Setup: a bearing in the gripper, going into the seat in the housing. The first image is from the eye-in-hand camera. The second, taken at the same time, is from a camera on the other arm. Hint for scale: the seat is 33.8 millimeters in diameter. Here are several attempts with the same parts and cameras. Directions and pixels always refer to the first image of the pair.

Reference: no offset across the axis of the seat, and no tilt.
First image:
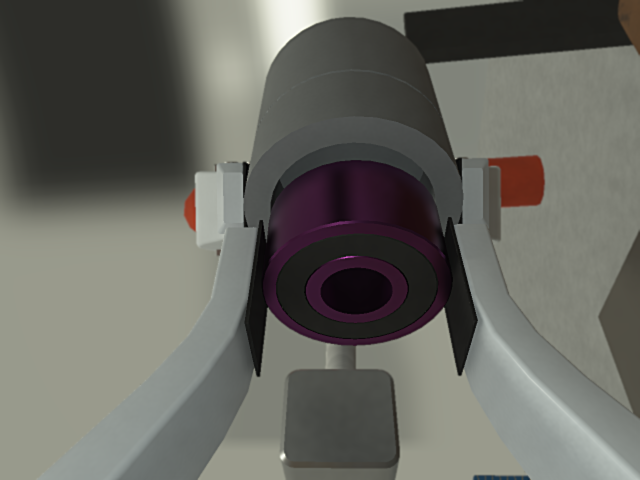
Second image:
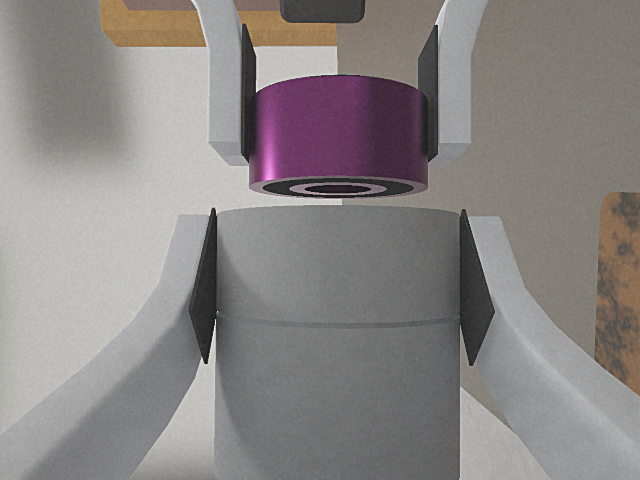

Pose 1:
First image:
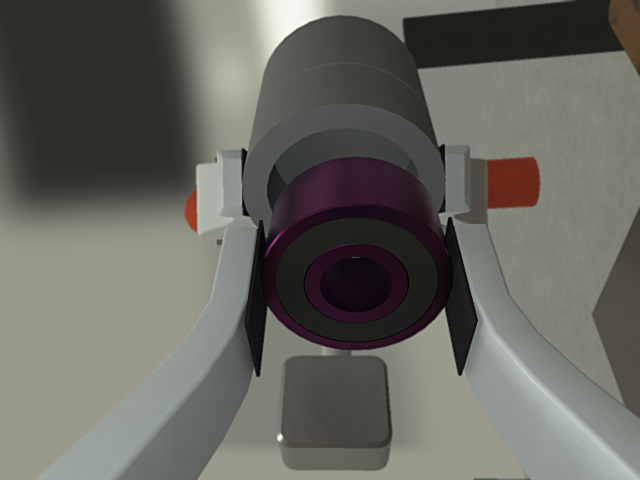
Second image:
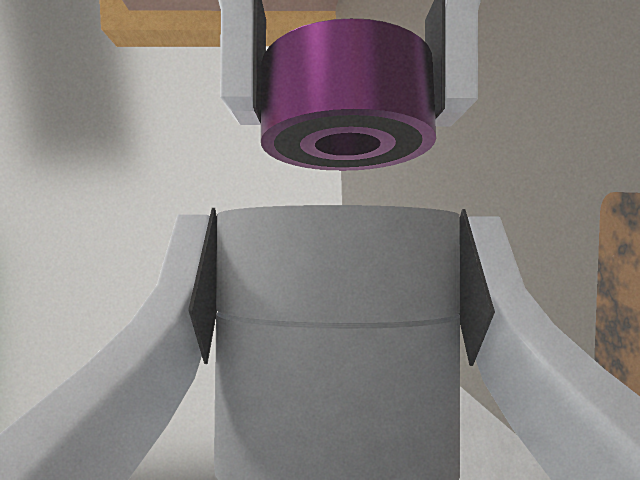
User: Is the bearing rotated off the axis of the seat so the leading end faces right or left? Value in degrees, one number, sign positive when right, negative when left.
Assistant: 1
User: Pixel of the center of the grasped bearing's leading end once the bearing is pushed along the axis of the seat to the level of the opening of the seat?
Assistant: (351, 189)
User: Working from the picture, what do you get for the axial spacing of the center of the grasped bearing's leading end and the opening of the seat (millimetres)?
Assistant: 14.0

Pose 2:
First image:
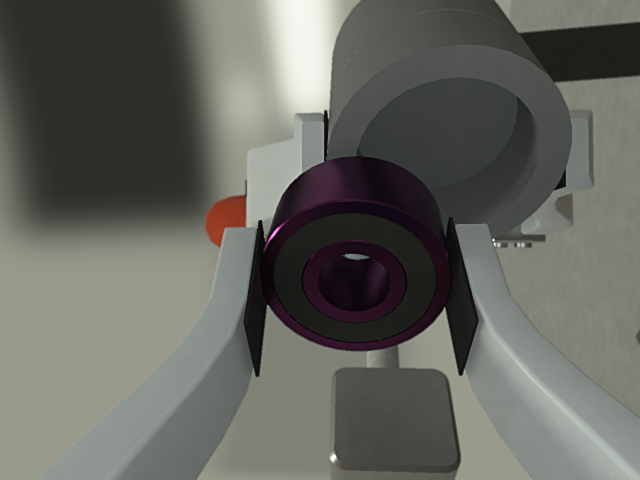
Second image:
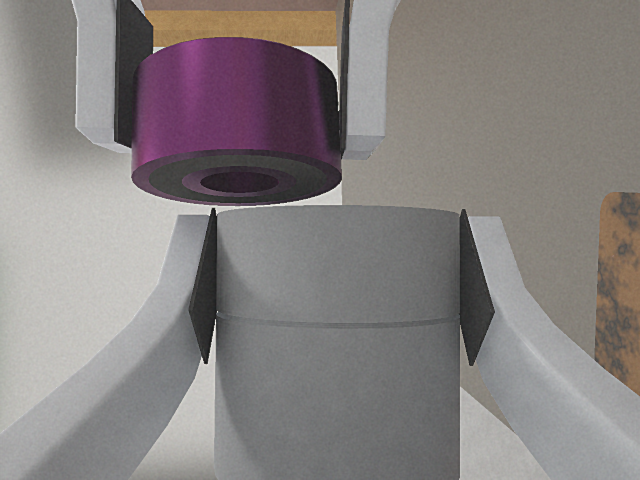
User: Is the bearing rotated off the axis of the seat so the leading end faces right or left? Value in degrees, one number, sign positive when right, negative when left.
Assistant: 2
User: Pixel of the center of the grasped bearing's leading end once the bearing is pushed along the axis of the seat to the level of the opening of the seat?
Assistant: (356, 219)
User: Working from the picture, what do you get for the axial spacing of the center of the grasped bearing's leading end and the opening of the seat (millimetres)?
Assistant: 4.4
